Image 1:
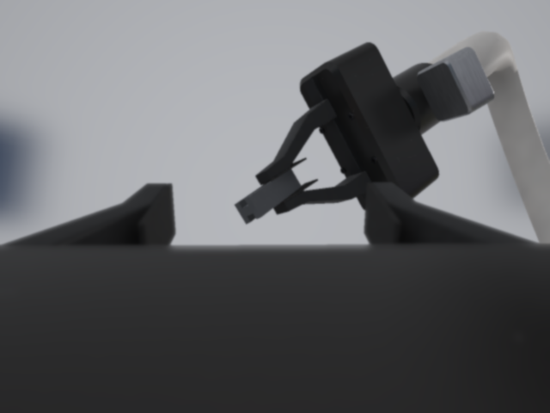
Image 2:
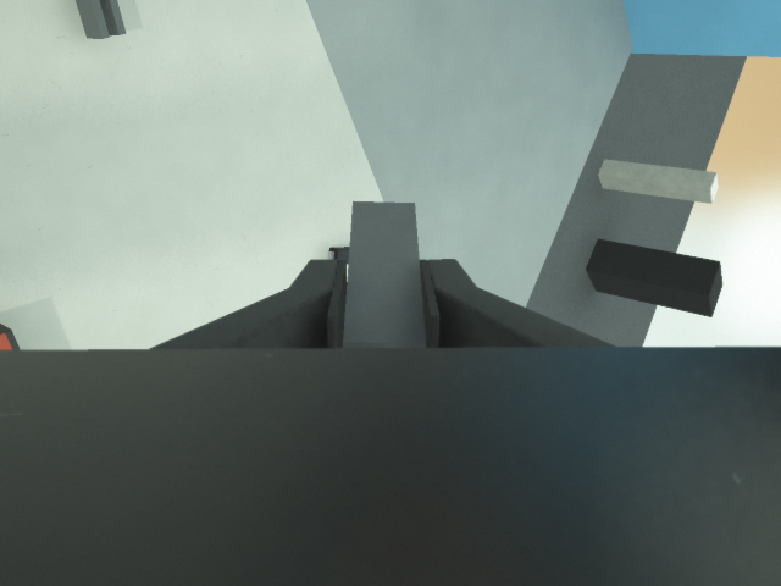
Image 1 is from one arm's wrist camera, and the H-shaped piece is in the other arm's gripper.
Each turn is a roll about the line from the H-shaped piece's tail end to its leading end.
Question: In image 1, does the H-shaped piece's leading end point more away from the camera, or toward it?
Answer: toward
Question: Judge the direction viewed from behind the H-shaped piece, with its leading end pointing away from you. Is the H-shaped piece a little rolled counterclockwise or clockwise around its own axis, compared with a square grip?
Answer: clockwise
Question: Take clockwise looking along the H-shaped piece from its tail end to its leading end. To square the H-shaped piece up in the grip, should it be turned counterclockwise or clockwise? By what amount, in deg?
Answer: counterclockwise, 2.1°
